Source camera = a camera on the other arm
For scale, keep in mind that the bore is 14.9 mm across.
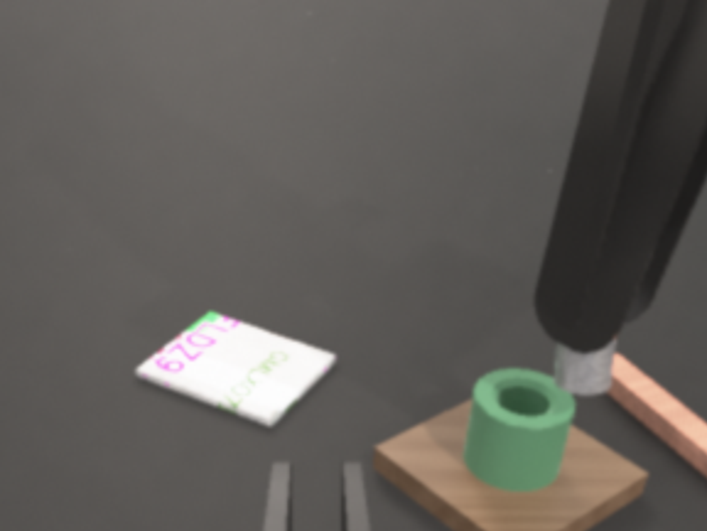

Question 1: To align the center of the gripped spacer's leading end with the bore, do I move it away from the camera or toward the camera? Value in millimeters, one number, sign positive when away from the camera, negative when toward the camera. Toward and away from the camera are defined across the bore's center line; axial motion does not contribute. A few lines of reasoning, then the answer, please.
Leading end at (582, 382), bore at (524, 396)
Gap along the axis ≈ 12.0 mm
Pushed straight in, it lands at (573, 419)
Its miss has a component of 11.9 px toward the camera
Scale that way ≈ 2.07 px/mm
Offset = 11.9 / 2.07 = 5.7 mm
Answer: +5.7

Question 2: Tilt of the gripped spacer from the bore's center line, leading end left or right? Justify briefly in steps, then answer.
Leading end at (582, 382)
10 mm back along its center line: (585, 347)
If it were straight, that would be at (590, 350)
The difference has a component of 5.0 px left
At about 3.96 px/mm, that's 5.0 / 3.96 = 1.3 mm
Its rear end leans asin(1.3 / 10) = 7° that way, so its leading end points right
Answer: Right
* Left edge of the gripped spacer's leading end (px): (553, 380)
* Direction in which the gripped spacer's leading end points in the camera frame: [0.01, 0.89, 0.46]
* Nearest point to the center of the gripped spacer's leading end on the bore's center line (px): (532, 360)
